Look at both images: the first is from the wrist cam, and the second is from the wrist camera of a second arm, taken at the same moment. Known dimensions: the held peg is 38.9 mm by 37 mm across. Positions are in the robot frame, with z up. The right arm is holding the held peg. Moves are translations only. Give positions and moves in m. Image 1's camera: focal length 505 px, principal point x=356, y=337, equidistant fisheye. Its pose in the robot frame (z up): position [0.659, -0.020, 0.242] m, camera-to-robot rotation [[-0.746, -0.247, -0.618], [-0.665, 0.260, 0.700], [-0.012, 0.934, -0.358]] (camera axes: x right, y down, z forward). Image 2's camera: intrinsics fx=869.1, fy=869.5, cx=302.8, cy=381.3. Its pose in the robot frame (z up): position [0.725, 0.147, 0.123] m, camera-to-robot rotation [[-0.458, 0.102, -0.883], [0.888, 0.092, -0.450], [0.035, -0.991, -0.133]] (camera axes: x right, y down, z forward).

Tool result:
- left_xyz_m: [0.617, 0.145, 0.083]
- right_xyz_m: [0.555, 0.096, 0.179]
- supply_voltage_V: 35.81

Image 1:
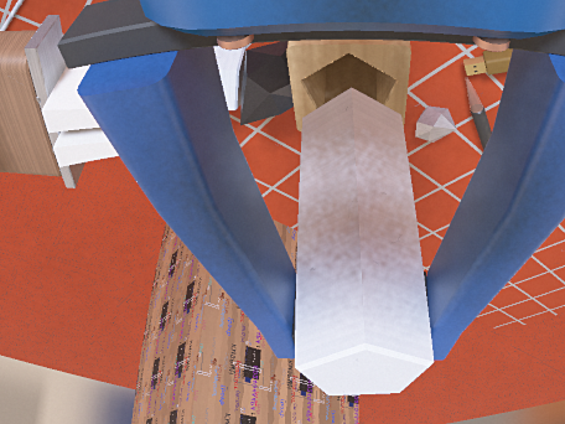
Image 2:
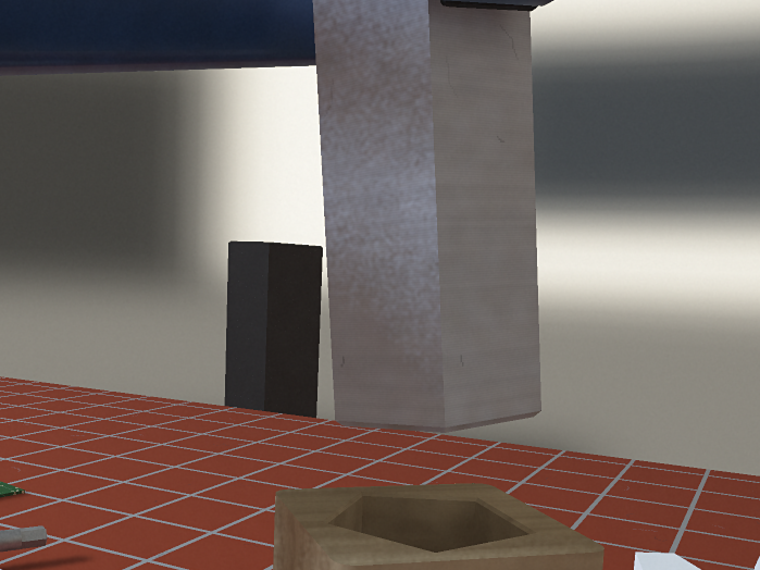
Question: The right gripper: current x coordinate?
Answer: 0.555 m

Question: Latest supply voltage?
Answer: 35.81 V

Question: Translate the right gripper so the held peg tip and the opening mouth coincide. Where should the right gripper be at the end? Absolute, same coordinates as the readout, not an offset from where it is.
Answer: [0.557, 0.096, 0.159]
